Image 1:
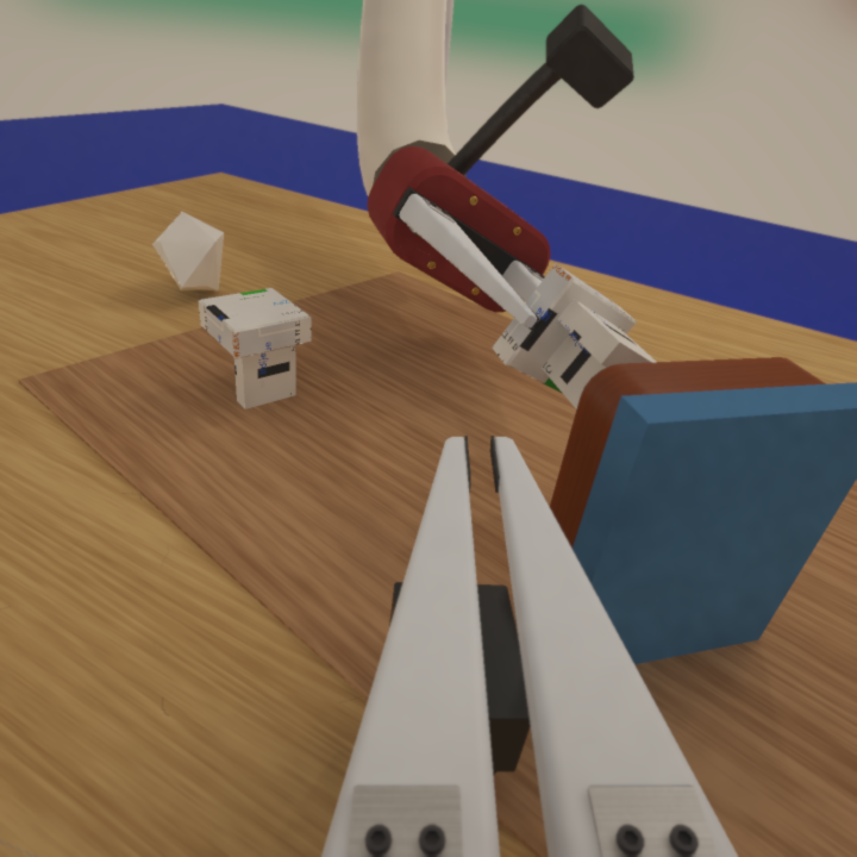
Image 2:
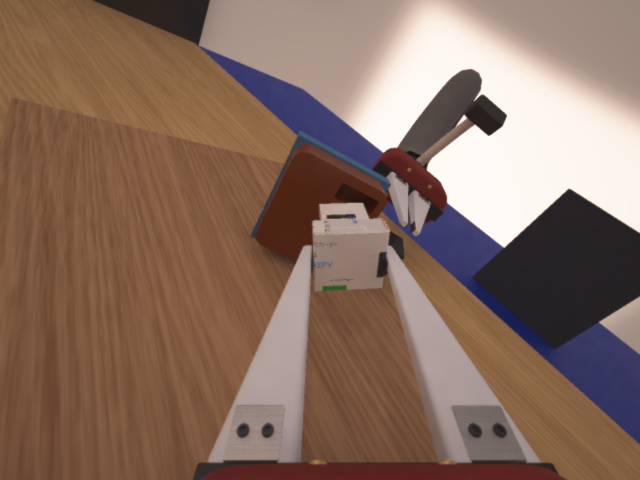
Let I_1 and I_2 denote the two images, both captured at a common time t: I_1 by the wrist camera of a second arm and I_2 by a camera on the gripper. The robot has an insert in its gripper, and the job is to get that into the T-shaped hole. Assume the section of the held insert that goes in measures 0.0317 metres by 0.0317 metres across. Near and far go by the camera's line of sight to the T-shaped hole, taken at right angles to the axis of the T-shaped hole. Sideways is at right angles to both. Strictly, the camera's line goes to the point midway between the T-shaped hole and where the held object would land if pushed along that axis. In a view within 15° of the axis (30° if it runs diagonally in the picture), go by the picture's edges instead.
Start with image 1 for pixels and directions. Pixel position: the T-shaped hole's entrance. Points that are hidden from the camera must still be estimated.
(632, 430)
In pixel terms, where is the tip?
(617, 389)
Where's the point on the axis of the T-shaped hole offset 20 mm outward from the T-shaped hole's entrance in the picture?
(604, 400)
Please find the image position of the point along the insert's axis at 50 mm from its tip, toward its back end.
(557, 327)
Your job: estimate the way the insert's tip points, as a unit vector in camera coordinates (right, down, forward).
[0.31, 0.60, -0.74]
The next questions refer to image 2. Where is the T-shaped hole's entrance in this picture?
(350, 209)
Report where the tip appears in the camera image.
(340, 222)
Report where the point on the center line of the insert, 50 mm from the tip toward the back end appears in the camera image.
(349, 261)
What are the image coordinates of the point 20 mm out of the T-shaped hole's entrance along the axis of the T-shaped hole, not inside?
(352, 221)
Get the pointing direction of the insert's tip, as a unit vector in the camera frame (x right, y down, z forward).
[-0.07, -0.54, 0.84]
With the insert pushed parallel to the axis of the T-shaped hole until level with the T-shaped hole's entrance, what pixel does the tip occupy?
(338, 205)
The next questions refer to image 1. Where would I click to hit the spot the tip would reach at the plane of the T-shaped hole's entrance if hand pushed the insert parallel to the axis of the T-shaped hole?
(657, 430)
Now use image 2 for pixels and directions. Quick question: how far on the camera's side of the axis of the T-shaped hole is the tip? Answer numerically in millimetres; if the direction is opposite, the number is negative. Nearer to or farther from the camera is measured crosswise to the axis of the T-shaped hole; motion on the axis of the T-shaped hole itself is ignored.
+5.5
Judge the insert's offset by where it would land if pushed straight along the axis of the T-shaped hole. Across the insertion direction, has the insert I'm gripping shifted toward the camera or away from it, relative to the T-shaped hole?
It has shifted toward the camera.
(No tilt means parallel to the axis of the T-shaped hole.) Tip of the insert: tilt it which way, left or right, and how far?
4° to the right
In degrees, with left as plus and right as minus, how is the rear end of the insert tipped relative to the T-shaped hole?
-4°
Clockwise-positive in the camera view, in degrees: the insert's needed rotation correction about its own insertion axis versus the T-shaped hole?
28°
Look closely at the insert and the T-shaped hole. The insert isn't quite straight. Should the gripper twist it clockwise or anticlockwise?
clockwise
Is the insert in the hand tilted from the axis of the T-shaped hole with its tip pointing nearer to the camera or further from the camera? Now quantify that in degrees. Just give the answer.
Further, 1°
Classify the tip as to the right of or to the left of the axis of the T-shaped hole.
Left
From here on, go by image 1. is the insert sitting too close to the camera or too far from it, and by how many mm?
too far from the camera, 8.6 mm
